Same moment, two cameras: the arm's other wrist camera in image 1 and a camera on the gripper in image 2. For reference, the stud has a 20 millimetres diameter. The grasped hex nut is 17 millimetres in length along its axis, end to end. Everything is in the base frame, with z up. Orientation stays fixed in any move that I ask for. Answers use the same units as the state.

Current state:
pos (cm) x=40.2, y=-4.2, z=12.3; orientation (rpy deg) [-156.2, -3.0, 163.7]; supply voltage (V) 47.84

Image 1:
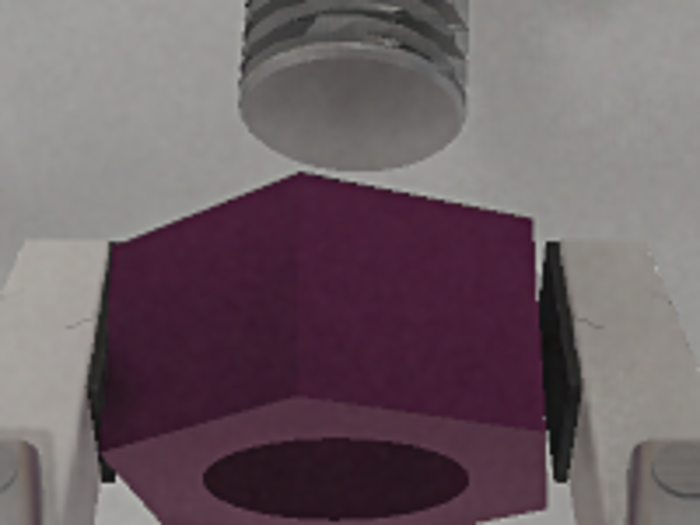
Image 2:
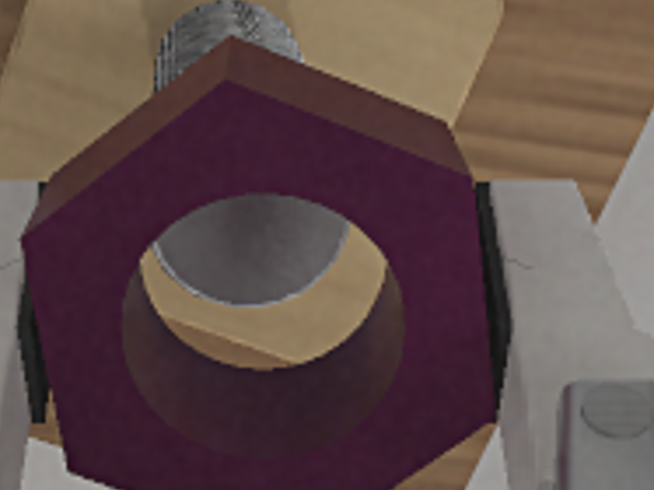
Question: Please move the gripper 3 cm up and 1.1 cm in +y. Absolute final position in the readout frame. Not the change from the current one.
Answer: x=40.2, y=-3.1, z=15.3
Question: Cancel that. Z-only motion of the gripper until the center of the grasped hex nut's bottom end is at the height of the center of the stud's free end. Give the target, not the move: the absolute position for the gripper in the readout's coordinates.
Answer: x=40.2, y=-4.2, z=10.8
